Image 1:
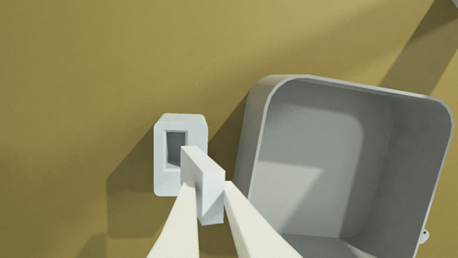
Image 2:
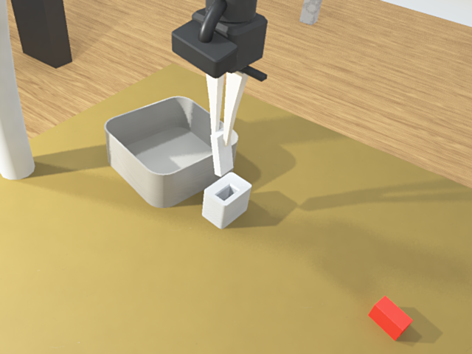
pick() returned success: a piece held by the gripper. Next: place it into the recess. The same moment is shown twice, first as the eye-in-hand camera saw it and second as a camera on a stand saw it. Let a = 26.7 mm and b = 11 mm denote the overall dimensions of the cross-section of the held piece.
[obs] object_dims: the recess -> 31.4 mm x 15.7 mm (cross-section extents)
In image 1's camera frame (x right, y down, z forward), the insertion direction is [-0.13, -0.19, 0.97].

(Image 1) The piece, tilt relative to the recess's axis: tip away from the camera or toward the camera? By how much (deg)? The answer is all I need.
Away, 3.9 degrees

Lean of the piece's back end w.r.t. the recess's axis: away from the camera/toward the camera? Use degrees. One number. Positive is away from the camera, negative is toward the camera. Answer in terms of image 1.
-3.9
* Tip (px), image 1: [188, 164]
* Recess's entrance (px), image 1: [175, 151]
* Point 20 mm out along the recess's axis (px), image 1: [173, 158]
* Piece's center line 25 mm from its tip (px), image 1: [196, 175]
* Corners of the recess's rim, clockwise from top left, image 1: [165, 132], [185, 132], [184, 169], [165, 169]
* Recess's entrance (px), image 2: [227, 192]
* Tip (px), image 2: [224, 170]
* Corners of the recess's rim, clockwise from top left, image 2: [216, 194], [230, 184], [238, 189], [224, 200]
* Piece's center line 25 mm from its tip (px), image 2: [222, 156]
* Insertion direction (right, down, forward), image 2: [-0.12, 0.74, 0.66]
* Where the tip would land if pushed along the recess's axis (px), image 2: [221, 188]
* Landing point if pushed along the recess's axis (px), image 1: [188, 151]

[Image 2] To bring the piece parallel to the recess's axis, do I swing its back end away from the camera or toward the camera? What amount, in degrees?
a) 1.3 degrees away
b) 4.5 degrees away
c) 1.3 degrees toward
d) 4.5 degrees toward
d

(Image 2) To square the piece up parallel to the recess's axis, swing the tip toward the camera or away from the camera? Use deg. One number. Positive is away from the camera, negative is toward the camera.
4.5
